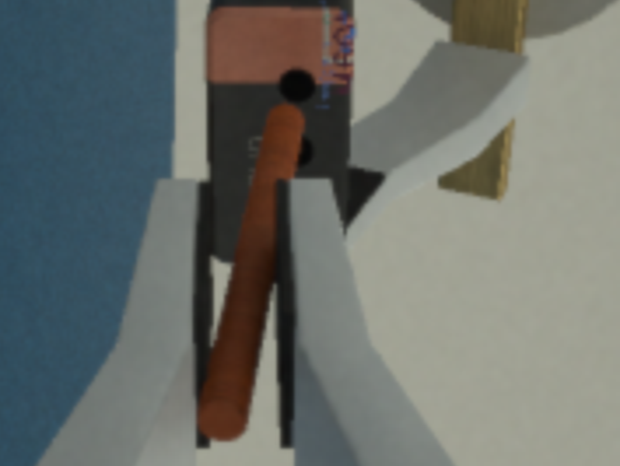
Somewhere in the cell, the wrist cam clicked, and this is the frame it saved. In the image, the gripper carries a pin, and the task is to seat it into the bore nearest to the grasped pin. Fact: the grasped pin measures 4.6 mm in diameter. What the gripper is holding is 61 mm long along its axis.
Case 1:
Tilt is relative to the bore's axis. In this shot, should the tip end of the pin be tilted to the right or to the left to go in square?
It should be tilted to the left.
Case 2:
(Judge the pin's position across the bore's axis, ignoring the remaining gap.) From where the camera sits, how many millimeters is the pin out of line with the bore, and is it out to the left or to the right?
1.1 mm, to the left
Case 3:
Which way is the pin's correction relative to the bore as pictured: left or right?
Right
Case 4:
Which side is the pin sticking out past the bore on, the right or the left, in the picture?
left
